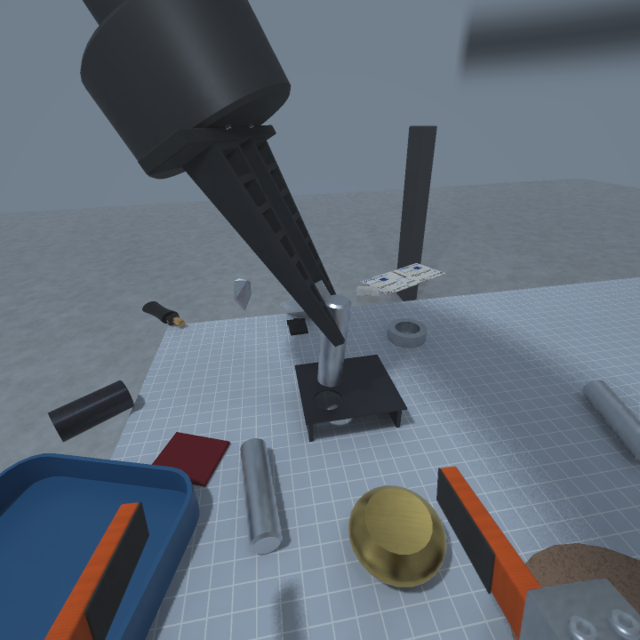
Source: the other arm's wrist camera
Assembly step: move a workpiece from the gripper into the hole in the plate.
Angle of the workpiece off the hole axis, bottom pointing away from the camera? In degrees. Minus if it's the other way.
1.1
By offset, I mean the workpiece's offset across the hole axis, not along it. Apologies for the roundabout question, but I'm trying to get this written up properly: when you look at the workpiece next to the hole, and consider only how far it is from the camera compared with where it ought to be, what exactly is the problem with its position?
It's too far from the camera
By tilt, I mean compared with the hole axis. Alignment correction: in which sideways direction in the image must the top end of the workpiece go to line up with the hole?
Left
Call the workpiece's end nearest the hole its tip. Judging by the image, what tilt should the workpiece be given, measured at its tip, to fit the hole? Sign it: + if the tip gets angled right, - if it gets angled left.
5.8°
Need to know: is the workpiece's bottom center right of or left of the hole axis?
Right
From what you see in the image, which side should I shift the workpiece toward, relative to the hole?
The left
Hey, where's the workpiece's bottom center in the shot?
(329, 380)
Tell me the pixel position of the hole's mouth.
(327, 399)
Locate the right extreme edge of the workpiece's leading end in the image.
(338, 381)
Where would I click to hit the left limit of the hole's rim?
(313, 399)
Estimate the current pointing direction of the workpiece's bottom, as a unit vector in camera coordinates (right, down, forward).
[-0.07, 0.86, 0.51]
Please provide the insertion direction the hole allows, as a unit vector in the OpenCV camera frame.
[0.03, 0.87, 0.49]
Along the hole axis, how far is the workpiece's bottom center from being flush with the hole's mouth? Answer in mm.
11.8 mm
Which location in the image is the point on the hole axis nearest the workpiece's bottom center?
(327, 386)
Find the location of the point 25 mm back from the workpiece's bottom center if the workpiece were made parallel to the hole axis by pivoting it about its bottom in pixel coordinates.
(328, 351)
